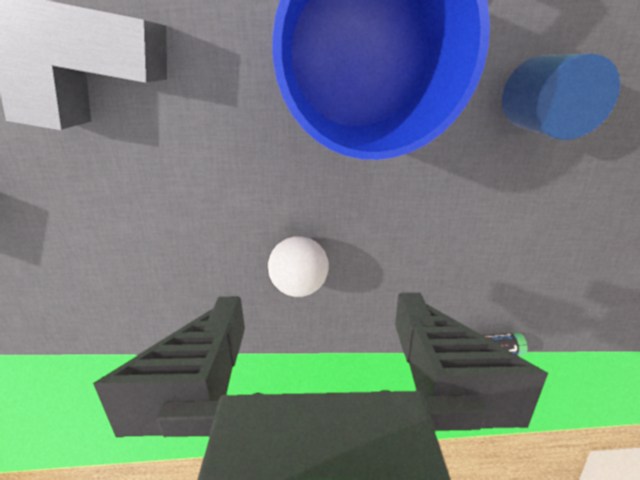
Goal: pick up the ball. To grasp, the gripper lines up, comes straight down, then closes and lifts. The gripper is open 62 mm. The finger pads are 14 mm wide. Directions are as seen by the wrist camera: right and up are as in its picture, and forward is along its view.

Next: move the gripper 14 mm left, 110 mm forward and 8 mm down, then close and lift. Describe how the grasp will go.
It slips out of the fingers as they lift.

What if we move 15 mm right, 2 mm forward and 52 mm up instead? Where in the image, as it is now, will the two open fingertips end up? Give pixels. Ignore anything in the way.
(281, 185) and (431, 182)

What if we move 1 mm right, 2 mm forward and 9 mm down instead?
(248, 334) and (398, 331)

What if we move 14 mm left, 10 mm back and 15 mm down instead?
(201, 358) and (365, 354)

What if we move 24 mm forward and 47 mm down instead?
(254, 402) and (385, 399)

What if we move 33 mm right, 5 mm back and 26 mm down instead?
(325, 381) and (484, 377)

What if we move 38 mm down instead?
(243, 407) and (396, 404)

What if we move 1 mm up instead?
(243, 310) and (396, 307)

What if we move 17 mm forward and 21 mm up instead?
(251, 258) and (388, 255)
